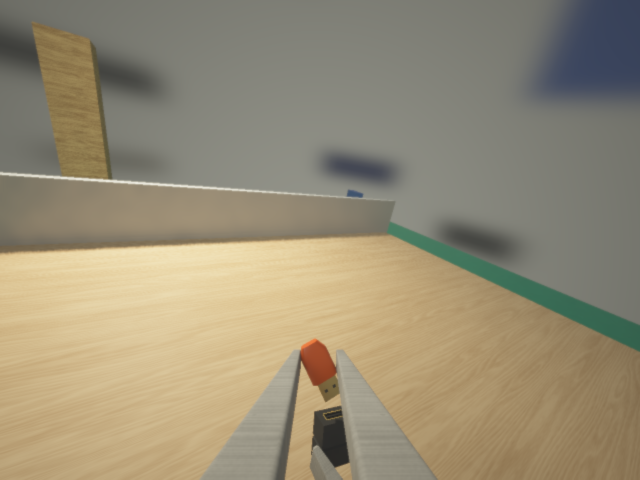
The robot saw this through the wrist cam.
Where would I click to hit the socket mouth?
(334, 414)
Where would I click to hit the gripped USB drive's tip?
(333, 395)
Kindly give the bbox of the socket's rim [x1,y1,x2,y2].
[323, 410, 345, 419]
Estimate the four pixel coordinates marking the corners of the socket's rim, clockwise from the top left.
(323, 414), (341, 410), (345, 415), (326, 419)
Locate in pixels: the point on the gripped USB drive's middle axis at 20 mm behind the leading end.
(319, 364)
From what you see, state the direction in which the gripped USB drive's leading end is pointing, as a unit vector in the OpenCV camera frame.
[0.43, 0.90, 0.00]
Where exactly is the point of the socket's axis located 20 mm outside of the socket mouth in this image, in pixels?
(336, 380)
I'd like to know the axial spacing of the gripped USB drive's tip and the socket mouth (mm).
12
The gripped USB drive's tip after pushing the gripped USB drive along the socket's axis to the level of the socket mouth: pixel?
(332, 415)
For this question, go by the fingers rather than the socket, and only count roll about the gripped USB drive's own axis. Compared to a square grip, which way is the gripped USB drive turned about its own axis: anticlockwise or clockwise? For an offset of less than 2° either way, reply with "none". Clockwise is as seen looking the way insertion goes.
Anticlockwise
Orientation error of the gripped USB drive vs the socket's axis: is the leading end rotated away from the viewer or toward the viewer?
Away
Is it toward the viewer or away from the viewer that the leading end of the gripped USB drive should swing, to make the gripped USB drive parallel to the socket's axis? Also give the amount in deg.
4° toward
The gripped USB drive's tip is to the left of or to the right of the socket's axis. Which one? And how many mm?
1 mm left
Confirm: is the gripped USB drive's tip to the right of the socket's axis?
No
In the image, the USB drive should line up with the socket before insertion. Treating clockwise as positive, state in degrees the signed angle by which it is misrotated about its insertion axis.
+13°
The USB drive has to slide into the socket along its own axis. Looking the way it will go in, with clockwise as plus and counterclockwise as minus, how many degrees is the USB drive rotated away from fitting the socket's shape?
+13°
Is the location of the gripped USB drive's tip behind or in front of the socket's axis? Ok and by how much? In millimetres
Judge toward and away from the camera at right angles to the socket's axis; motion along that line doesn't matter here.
1 mm in front
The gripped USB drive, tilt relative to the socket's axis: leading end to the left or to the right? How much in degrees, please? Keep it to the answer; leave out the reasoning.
30° right
